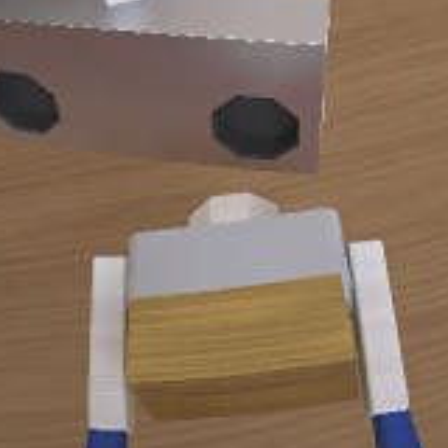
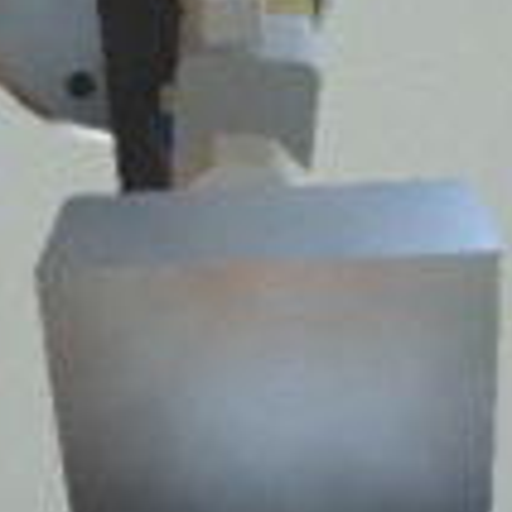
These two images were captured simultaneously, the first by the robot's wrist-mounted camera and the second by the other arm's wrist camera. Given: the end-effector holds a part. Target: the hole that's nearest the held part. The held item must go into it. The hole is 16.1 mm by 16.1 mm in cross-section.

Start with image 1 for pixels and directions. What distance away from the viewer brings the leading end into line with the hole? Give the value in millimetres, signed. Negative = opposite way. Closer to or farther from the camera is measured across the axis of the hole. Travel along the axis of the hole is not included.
1.6

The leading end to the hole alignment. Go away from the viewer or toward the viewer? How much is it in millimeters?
1.6 mm away

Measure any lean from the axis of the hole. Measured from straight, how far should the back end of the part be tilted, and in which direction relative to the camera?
2°, away from the camera

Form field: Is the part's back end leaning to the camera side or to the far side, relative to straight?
The back end leans 2° to the camera side.

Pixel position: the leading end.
(236,219)

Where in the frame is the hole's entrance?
(255,129)

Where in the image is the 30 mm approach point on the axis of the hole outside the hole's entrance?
(231,253)

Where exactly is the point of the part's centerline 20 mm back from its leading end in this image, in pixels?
(242,320)

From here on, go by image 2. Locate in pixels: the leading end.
(239,221)

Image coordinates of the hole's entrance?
(216,322)

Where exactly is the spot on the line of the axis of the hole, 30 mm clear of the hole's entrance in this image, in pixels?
(225,203)

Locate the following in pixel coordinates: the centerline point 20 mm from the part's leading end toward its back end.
(239,132)

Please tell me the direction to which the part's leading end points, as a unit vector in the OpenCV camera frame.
[0.05, 0.46, -0.89]

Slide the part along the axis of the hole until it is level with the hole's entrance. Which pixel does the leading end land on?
(235,321)

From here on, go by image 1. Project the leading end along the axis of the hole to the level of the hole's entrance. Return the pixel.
(255,123)
